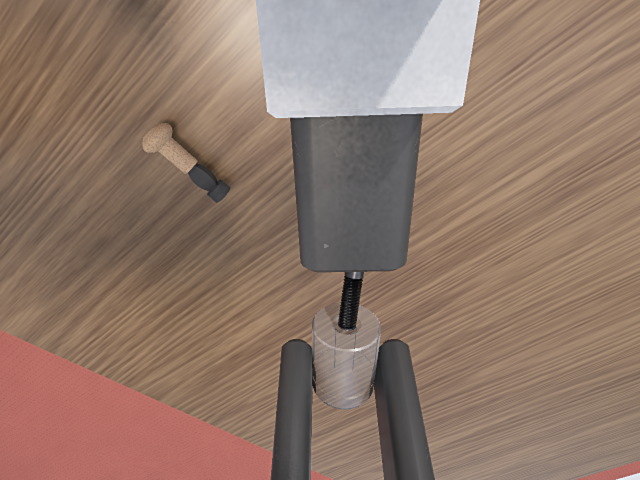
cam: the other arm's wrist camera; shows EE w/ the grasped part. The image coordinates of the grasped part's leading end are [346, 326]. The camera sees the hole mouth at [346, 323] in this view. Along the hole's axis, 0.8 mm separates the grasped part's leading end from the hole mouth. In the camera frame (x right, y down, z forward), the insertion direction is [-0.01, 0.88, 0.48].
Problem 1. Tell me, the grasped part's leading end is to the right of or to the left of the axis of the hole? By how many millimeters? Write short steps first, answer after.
Tip at [346, 326], hole at [346, 323]
Gap along the axis ≈ 0.8 mm
Pushed straight in, it lands at [346, 328]
Its miss has a component of 0.5 px right
Scale that way ≈ 3.75 px/mm
Offset = 0.5 / 3.75 = 0.1 mm
Final answer: right, 0.1 mm
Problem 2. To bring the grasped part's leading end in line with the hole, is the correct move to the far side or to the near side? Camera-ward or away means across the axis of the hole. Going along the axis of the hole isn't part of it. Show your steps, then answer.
Tip at [346, 326], hole at [346, 323]
Gap along the axis ≈ 0.8 mm
Pushed straight in, it lands at [346, 328]
Its miss has a component of 5.0 px to the near side
Scale that way ≈ 2.64 px/mm
Offset = 5.0 / 2.64 = 1.9 mm
Final answer: far side
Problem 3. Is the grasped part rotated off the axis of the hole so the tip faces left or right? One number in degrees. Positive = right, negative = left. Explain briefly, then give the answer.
Tip at [346, 326]
10 mm back along its center line: [351, 291]
If it were straight, that would be at [348, 296]
The difference has a component of 2.9 px right
At about 3.96 px/mm, that's 2.9 / 3.96 = 0.7 mm
Its rear end leans asin(0.7 / 10) = 4° that way, so its tip points left
Final answer: -4
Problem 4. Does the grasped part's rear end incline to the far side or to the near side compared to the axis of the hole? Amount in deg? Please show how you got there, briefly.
If it were straight, the grasped part would be seen about 47° from end-on
It's seen about 64° from end-on
Its rear end leans 64 - 47 = 17° to the far side, so its tip points to the near side
Final answer: far side, 17°
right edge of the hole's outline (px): [356, 324]
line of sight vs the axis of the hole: 47°
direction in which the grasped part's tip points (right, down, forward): [-0.11, 0.97, 0.22]
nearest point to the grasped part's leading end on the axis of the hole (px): [346, 321]
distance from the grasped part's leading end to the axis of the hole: 1.9 mm
